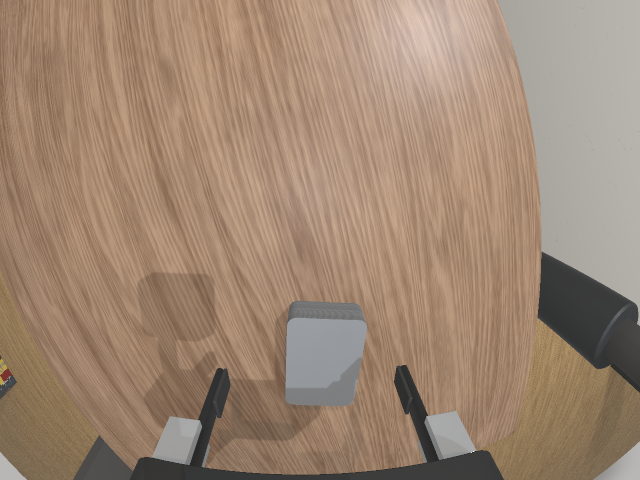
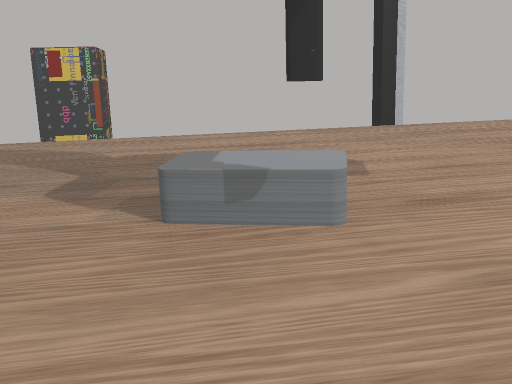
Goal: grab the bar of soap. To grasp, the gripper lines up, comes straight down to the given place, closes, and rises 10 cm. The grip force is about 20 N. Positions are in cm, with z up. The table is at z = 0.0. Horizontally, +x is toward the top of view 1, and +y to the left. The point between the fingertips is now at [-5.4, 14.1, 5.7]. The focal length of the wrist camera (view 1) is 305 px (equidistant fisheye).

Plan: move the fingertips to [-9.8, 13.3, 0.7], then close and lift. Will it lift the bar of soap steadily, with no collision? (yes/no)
yes

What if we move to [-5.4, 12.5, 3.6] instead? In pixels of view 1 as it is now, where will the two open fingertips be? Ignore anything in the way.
[262, 355] and [412, 350]

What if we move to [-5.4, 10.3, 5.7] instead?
[297, 378] and [455, 366]
